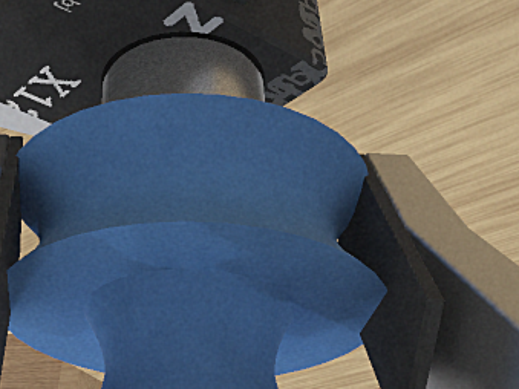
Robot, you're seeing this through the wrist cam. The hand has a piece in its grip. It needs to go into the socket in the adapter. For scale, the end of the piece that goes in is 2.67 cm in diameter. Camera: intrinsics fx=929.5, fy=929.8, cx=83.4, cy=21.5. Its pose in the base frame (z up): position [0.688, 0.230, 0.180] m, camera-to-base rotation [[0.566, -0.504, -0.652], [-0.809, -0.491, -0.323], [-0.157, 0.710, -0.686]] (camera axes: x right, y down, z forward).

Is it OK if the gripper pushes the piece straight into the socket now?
Yes. It's lined up and straight, so slide it straight in.

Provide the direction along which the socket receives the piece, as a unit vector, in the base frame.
[-0.01, 0.13, -0.99]

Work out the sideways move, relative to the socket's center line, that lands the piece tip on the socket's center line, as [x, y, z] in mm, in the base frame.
[0.1, 0.1, 0.0]

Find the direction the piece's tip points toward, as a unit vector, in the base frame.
[0.00, 0.13, -0.99]

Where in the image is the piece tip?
(182, 84)

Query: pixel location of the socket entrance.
(182, 83)

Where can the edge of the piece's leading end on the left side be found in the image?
(107, 86)

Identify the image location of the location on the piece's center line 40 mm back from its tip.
(187, 316)

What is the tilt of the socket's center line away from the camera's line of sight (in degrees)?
54°

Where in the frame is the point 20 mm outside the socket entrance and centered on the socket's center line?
(185, 188)

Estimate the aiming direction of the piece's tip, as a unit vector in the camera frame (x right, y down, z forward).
[0.05, -0.77, 0.64]

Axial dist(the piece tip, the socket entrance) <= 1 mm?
Yes

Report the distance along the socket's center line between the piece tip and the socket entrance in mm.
0.2 mm

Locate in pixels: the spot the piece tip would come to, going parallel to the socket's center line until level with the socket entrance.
(182, 83)

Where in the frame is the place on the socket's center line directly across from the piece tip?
(182, 84)
